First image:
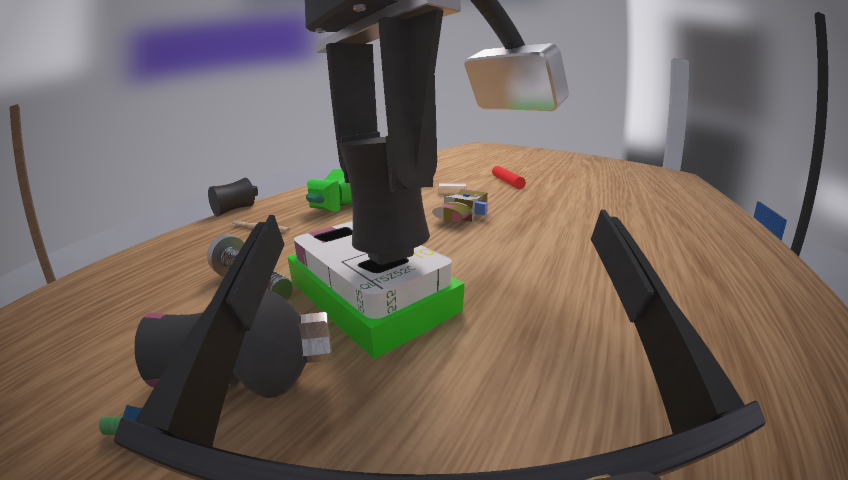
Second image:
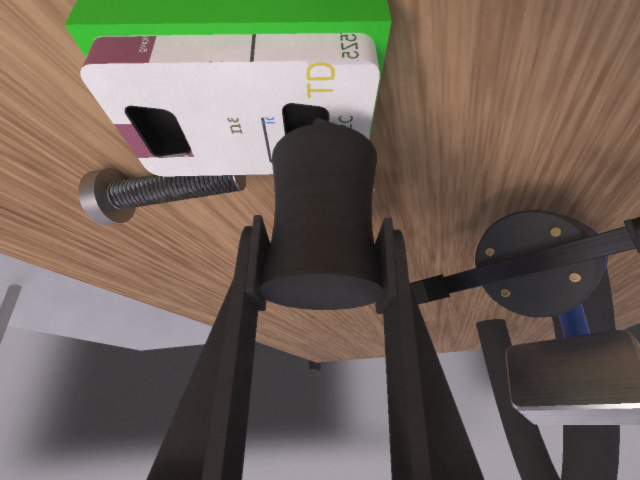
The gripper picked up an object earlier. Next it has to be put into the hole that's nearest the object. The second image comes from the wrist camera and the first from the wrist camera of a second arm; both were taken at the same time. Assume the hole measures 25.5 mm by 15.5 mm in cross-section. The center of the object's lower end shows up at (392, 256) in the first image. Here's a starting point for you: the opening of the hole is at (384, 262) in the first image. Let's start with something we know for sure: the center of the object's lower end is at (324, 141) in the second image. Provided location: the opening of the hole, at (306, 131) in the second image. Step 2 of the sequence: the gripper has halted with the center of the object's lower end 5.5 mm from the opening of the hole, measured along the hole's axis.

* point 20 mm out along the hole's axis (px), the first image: (383, 226)
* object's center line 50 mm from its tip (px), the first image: (383, 156)
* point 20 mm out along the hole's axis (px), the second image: (307, 174)
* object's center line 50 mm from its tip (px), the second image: (321, 270)
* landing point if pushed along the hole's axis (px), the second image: (324, 130)
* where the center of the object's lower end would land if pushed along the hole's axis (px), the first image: (393, 266)
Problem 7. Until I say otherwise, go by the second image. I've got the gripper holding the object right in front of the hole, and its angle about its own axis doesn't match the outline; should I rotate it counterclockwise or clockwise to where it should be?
Rotate it 12° counterclockwise.
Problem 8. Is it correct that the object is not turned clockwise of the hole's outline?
No
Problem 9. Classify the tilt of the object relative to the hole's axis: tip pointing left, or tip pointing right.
right
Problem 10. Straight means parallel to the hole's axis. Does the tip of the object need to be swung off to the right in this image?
No.
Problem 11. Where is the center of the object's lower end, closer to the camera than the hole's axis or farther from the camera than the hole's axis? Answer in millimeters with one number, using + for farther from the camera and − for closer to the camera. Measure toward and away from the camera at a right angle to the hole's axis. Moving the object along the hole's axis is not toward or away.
0
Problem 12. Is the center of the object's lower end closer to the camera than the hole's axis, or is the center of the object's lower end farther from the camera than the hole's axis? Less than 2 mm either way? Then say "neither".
neither
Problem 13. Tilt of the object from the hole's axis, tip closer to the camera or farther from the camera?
closer
